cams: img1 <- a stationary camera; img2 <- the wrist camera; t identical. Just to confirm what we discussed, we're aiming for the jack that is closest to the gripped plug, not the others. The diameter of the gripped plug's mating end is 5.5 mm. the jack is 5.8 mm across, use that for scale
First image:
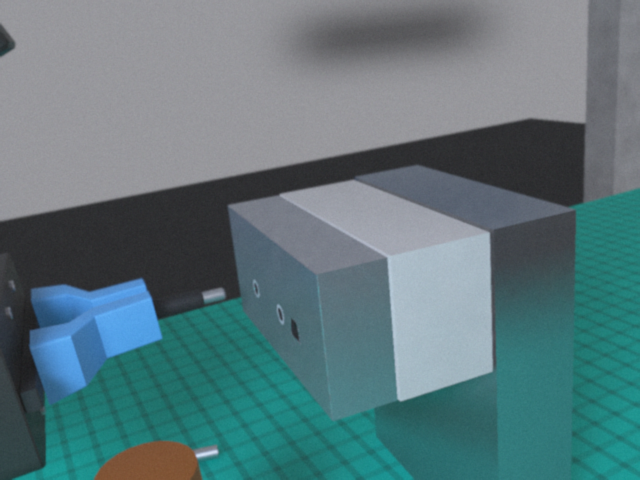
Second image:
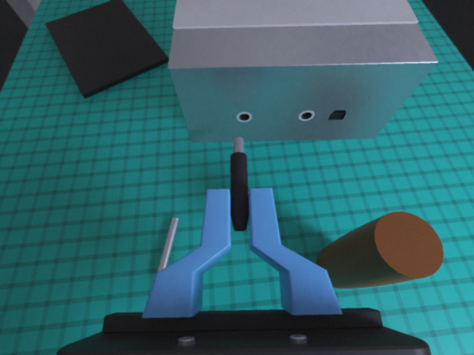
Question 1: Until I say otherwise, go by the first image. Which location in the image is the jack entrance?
(256, 288)
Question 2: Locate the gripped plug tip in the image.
(224, 293)
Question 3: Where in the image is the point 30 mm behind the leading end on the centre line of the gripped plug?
(159, 308)
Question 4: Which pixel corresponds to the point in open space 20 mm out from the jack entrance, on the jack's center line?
(214, 298)
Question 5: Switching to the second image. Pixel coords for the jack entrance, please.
(244, 117)
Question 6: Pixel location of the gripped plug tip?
(238, 138)
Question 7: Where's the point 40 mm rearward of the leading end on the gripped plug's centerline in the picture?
(239, 210)
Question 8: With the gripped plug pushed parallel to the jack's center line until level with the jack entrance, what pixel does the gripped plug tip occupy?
(237, 117)
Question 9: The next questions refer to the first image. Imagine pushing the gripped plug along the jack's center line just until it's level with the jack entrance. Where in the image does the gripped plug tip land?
(253, 286)
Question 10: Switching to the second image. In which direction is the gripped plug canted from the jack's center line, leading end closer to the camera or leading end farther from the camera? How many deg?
0.0 degrees
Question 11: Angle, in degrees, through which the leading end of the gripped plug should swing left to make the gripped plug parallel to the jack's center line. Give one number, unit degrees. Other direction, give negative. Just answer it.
0.0
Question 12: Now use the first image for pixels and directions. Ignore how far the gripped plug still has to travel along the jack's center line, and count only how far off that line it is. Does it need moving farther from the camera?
No.
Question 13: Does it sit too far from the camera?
Yes.
